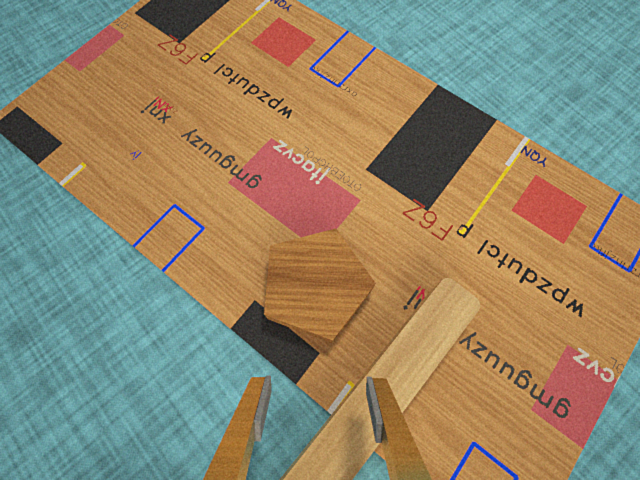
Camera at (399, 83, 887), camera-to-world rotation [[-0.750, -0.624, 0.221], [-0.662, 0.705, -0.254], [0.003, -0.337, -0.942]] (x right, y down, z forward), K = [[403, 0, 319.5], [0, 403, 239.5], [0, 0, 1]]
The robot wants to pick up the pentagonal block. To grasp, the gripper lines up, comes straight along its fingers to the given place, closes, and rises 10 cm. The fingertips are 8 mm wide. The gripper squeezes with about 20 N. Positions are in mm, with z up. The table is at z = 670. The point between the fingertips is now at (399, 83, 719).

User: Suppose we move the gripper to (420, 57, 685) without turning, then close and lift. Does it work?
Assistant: No
